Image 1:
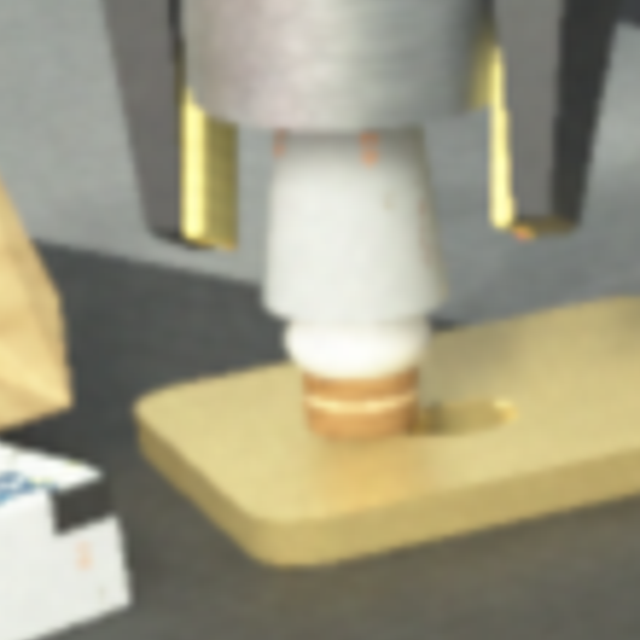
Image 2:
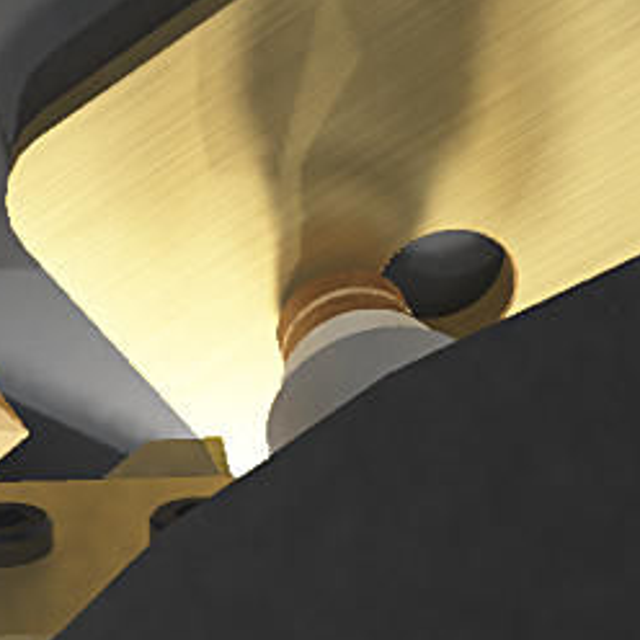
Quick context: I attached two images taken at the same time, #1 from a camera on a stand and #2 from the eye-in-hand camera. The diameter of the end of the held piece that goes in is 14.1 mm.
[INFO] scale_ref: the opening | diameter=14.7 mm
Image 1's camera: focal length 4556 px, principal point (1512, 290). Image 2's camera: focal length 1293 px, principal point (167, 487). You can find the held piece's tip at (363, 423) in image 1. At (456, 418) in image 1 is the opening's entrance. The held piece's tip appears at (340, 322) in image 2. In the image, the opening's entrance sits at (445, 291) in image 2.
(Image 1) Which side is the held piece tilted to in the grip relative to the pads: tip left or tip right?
Left

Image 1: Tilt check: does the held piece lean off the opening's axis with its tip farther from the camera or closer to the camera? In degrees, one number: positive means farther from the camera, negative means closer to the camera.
1

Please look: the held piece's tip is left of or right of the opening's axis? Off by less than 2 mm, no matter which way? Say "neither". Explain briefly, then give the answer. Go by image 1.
Tip at (363, 423), opening at (456, 418)
Gap along the axis ≈ 0.7 mm
Pushed straight in, it lands at (363, 429)
Its miss has a component of 93.6 px left
Scale that way ≈ 8.24 px/mm
Offset = 93.6 / 8.24 = 11.4 mm
=> Left

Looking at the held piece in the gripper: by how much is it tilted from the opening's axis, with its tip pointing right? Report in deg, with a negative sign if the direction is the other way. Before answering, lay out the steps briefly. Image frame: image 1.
Tip at (363, 423)
50 mm back along its center line: (344, 32)
If it were straight, that would be at (309, 32)
The difference has a component of 35.1 px right
At about 8.49 px/mm, that's 35.1 / 8.49 = 4.1 mm
Its rear end leans asin(4.1 / 50) = 5° that way, so its tip points left
=> -5
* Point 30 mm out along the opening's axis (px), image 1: (426, 187)
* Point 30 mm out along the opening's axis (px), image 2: (510, 482)
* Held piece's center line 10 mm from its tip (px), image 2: (361, 379)
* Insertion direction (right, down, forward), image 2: [-0.03, -0.67, 0.74]
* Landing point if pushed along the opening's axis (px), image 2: (339, 318)
